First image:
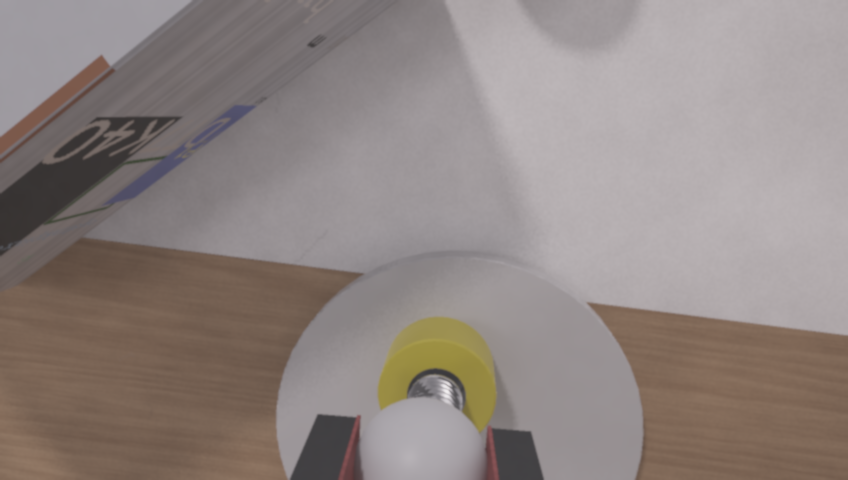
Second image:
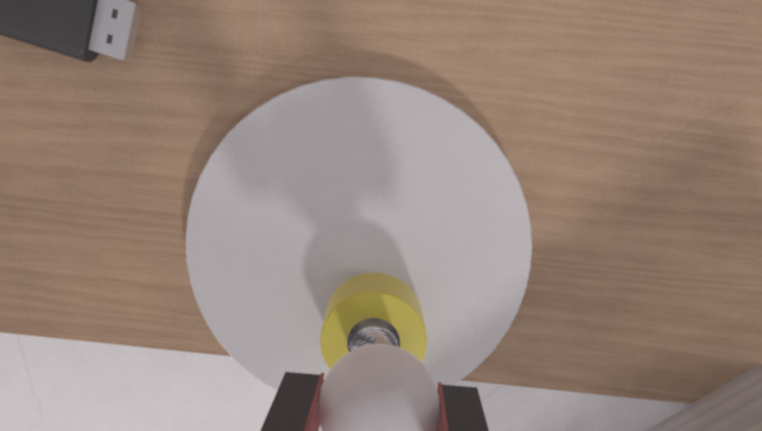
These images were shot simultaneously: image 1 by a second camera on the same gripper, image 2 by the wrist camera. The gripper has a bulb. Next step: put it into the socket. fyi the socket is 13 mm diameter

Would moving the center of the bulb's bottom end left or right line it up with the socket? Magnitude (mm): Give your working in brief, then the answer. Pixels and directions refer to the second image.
Leading end at (373,347), socket at (373,343)
Gap along the axis ≈ 2.0 mm
Pushed straight in, it lands at (373,344)
Its miss has a component of 0.1 px right
Scale that way ≈ 4.11 px/mm
Offset = 0.1 / 4.11 = 0.0 mm
Answer: 0.0 mm

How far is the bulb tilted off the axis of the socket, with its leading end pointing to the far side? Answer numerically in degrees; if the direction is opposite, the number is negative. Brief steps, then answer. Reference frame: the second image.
If it were straight, the bulb would be seen about 25° from end-on
It's seen about 25° from end-on
Its back end leans 25 - 25 = 0°
Answer: 0

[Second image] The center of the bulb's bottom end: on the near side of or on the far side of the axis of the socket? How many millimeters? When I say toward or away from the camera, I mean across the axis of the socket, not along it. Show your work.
The second image: leading end at (373,347), socket at (373,343)
The first image: leading end at (435,398), socket at (436,395)
Let g be the gap along the axis, d the offset away from the second image's camera, and s the offset to the right in the second image
s ≈ 0.0 mm
In the second image it looks 1.1 mm out along the axis: 0.41 g + 0.91 d = 1.1
In the first image it looks 0.6 mm out along the axis: 0.44 g - 0.9 d + 0.07 s = 0.6
Solving: g = 2.0 mm, d = 0.3 mm
Answer: 0.3 mm to the far side

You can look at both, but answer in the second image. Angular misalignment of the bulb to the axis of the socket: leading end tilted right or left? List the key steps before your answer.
Leading end at (373,347)
30 mm back along its center line: (379,416)
If it were straight, that would be at (372,417)
The difference has a component of 7.9 px right
At about 5.36 px/mm, that's 7.9 / 5.36 = 1.5 mm
Its back end leans asin(1.5 / 30) = 3° that way, so its leading end points left
Answer: left
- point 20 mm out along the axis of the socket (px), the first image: (430,443)
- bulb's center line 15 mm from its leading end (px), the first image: (427,434)
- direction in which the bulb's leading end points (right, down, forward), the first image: [0.12, -0.21, 0.97]
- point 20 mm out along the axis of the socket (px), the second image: (372,383)
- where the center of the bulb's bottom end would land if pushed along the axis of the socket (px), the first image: (436,394)

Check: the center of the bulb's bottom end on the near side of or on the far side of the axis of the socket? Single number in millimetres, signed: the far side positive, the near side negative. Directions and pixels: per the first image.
-0.3
